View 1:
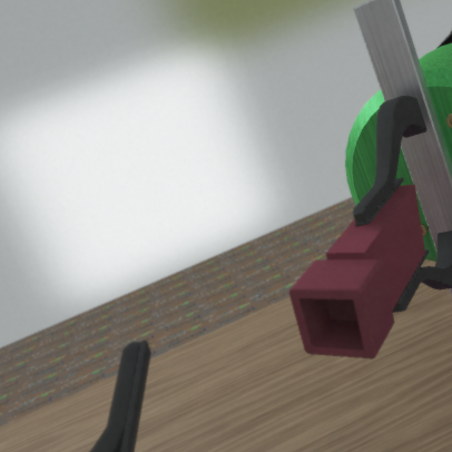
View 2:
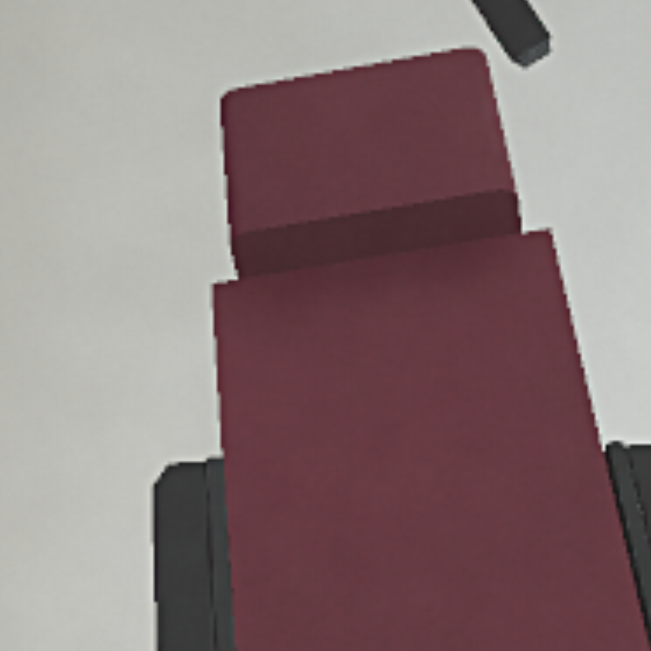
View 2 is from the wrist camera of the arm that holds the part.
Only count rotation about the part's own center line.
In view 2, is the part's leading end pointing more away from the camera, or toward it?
away

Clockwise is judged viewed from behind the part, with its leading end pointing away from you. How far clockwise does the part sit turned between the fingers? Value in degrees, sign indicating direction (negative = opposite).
-10.1

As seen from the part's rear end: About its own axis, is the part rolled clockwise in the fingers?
no
